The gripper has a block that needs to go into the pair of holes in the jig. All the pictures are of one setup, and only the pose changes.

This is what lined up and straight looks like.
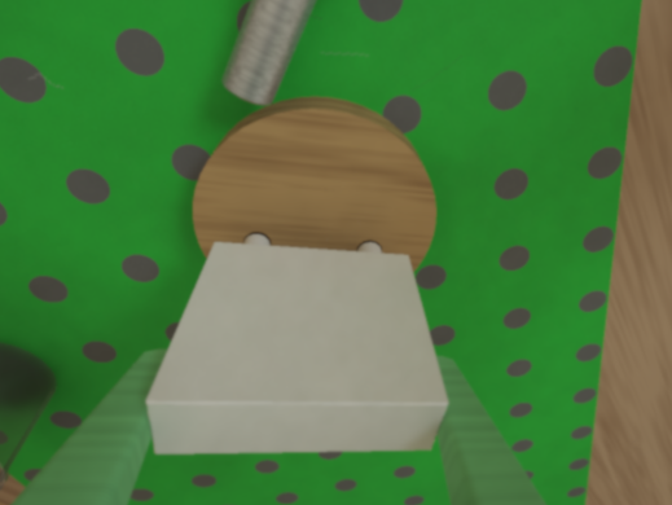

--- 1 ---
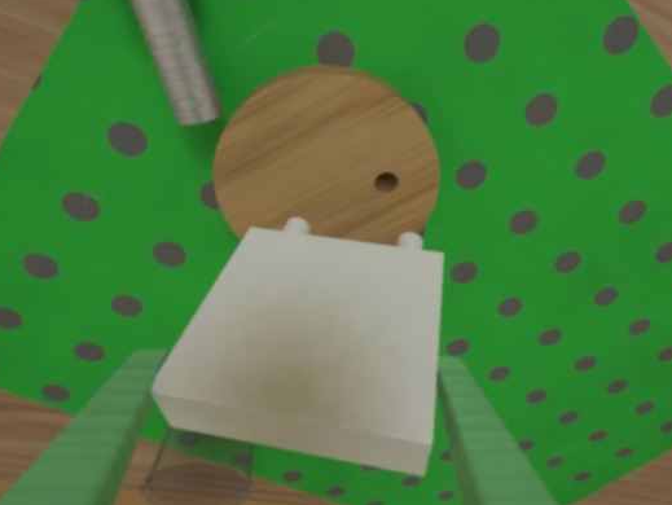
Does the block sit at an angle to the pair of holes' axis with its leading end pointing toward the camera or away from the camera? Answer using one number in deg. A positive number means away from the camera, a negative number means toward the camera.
-8

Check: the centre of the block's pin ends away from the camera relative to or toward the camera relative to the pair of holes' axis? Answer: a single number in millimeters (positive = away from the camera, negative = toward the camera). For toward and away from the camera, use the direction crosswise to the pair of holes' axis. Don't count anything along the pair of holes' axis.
1.1

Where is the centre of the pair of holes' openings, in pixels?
[340, 206]

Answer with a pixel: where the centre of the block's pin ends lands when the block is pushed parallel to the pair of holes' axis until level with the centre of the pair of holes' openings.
[351, 208]
